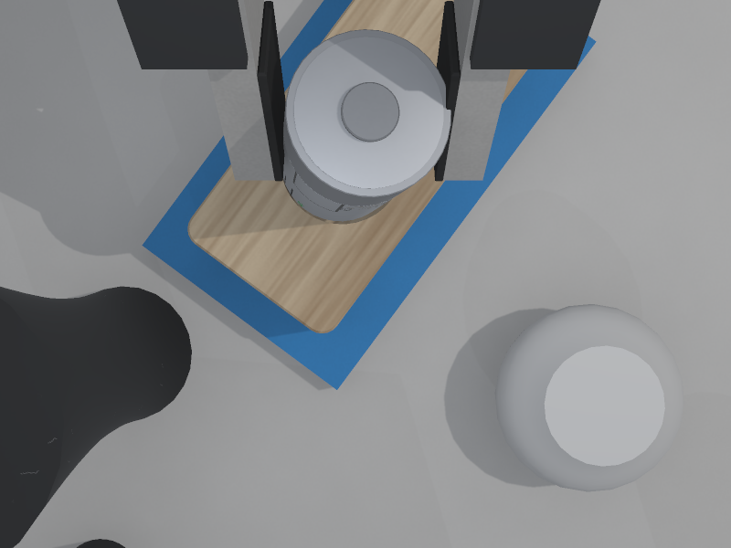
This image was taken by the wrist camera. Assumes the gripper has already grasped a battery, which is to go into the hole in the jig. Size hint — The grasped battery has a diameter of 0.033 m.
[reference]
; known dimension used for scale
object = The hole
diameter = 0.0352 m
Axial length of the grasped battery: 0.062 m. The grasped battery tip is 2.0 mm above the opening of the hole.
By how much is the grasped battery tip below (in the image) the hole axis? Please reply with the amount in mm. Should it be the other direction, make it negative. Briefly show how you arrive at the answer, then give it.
Leading end at [339, 162], hole at [342, 162]
Gap along the axis ≈ 2.0 mm
Pushed straight in, it lands at [339, 164]
Its miss has a component of 1.6 px toward the bottom of the picture
Scale that way ≈ 3.51 px/mm
Offset = 1.6 / 3.51 = 0.5 mm
=> 0.5
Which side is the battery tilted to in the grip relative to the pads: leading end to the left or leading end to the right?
left
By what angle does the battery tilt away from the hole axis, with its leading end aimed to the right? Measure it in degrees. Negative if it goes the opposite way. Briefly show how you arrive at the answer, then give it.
Leading end at [339, 162]
50 mm back along its center line: [362, 124]
If it were straight, that would be at [333, 124]
The difference has a component of 29.5 px to the right
At about 4.73 px/mm, that's 29.5 / 4.73 = 6.2 mm
Its tail end leans asin(6.2 / 50) = 7° that way, so its leading end points to the left
=> -7
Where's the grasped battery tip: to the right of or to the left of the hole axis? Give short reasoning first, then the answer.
Leading end at [339, 162], hole at [342, 162]
Gap along the axis ≈ 2.0 mm
Pushed straight in, it lands at [339, 164]
Its miss has a component of 2.4 px to the left
Scale that way ≈ 3.51 px/mm
Offset = 2.4 / 3.51 = 0.7 mm
=> left
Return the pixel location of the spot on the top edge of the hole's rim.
[342, 100]
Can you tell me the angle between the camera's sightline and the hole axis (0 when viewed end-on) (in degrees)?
9°
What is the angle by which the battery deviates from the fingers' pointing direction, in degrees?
30°
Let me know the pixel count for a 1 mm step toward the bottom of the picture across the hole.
3.5
